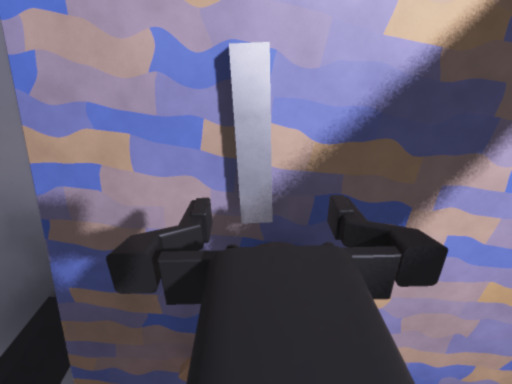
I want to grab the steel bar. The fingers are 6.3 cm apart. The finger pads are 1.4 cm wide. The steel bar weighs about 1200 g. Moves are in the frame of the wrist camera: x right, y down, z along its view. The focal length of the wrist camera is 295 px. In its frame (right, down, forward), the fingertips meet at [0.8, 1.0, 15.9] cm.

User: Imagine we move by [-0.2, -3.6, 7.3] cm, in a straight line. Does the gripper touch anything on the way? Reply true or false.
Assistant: false

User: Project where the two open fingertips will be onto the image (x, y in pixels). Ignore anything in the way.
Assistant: [223, 159] and [303, 158]
